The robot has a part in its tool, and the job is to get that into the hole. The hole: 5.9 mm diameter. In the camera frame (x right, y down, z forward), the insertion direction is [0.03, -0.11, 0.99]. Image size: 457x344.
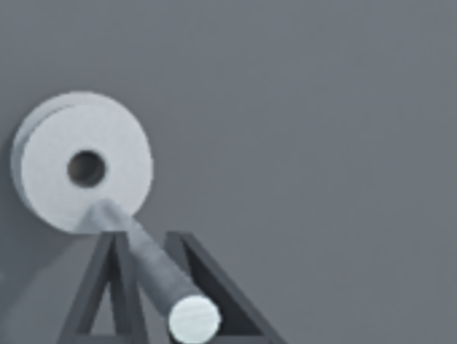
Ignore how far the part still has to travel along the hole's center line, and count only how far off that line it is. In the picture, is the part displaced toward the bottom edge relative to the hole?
Yes
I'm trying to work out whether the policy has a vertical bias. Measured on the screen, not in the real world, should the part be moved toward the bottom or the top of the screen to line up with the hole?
Top
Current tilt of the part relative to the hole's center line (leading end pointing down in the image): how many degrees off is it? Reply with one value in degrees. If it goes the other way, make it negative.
-4
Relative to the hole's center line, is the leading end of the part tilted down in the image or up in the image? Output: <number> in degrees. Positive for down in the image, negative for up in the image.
-4
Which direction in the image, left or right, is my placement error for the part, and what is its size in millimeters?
Right, 3 mm
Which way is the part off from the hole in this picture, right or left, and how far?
Right, 3 mm
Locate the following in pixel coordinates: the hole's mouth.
(86, 169)
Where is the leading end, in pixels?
(107, 213)
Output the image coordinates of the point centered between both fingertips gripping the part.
(142, 256)
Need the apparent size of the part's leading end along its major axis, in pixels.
31 px
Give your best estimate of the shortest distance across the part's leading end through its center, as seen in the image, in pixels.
30 px
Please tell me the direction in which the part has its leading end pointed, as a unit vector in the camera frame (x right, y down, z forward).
[-0.04, -0.18, 0.98]
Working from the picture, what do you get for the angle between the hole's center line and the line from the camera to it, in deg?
5°
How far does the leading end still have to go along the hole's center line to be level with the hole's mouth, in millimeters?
Unclear from nearly end-on: roughly 0 to 9 mm. A side view would settle it.
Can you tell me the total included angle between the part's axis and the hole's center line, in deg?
6°
